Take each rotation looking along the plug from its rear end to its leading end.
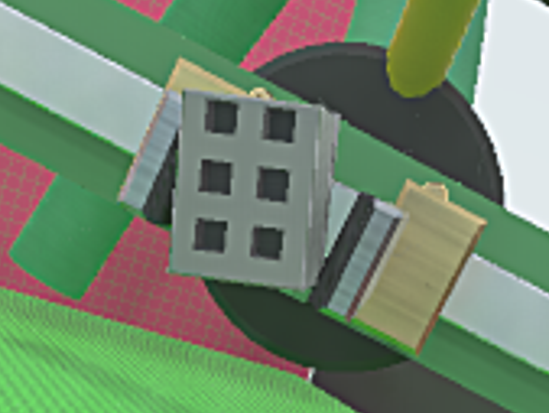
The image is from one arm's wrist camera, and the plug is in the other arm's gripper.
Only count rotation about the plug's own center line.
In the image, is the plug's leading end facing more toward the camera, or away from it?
Toward

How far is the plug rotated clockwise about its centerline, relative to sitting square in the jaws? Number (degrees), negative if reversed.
20
